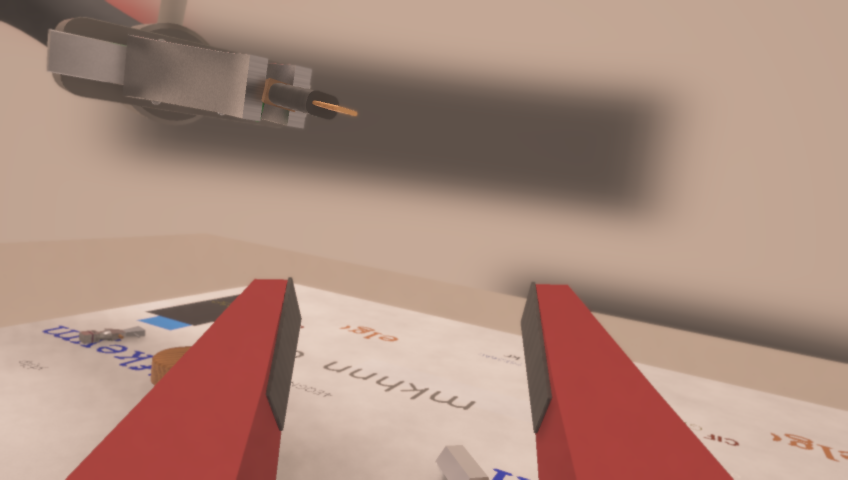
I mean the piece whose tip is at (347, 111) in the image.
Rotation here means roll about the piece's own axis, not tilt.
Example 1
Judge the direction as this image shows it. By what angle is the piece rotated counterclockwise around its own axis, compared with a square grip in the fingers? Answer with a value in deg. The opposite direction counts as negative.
-6
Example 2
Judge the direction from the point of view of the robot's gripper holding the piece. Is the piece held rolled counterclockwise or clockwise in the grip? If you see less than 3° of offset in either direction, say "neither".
Counterclockwise
